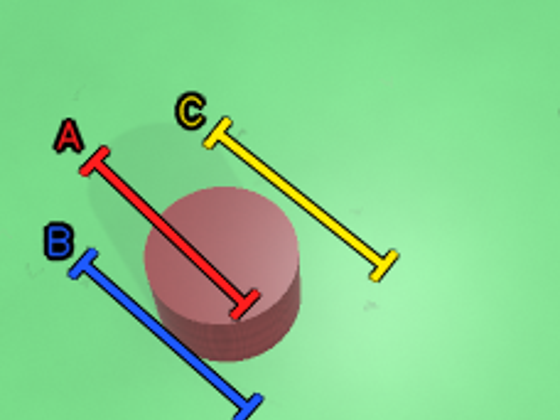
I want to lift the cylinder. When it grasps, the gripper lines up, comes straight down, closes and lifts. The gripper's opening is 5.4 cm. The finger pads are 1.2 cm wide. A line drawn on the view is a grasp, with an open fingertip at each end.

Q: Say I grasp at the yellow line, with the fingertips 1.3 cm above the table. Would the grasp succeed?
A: No
